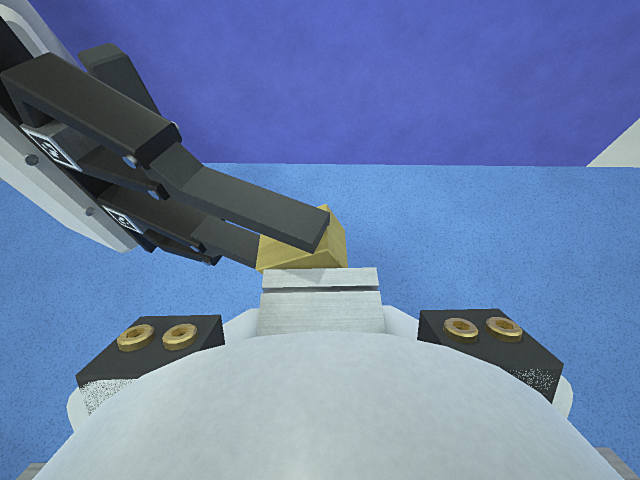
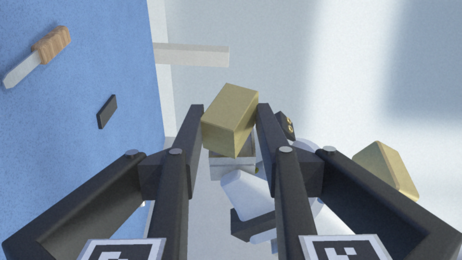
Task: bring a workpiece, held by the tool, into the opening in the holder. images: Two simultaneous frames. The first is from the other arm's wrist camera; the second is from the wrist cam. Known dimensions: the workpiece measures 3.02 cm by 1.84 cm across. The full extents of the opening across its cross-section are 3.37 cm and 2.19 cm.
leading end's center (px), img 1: [302, 271]
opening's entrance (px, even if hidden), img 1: [320, 284]
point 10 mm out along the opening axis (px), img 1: [320, 260]
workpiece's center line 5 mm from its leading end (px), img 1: [302, 260]
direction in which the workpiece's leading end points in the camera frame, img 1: [0.02, 0.81, -0.59]
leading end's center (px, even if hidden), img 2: [231, 133]
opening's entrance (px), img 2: [231, 131]
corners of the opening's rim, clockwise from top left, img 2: [213, 110], [249, 110], [252, 154], [211, 155]
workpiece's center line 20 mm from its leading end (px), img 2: [229, 106]
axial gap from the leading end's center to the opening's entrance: 5.5 mm
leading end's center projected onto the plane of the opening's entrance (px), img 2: [231, 140]
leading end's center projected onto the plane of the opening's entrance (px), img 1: [302, 285]

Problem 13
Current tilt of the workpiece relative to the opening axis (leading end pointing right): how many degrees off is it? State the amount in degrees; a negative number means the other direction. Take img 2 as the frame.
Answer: 2

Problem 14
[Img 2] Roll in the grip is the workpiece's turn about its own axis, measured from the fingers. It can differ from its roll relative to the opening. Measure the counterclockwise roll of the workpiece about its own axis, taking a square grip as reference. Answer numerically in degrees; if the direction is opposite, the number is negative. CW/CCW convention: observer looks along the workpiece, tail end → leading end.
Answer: -26

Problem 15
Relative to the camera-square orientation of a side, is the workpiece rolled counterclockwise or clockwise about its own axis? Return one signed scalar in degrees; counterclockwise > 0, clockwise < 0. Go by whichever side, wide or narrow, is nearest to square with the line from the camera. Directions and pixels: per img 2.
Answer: -28

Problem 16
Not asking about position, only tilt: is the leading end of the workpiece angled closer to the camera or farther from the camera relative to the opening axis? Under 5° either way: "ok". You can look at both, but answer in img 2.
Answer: ok

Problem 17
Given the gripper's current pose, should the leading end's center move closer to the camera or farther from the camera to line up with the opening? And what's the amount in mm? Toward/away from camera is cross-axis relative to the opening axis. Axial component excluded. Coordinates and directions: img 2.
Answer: farther, 6.7 mm

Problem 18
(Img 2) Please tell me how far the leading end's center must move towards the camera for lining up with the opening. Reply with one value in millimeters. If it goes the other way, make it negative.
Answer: -6.7

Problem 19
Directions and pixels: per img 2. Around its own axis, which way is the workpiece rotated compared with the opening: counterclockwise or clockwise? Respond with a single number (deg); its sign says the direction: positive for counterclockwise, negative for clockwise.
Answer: -26

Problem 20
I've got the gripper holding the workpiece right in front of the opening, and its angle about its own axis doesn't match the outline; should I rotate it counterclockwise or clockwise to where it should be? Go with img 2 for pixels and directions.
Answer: Rotate it 26° counterclockwise.
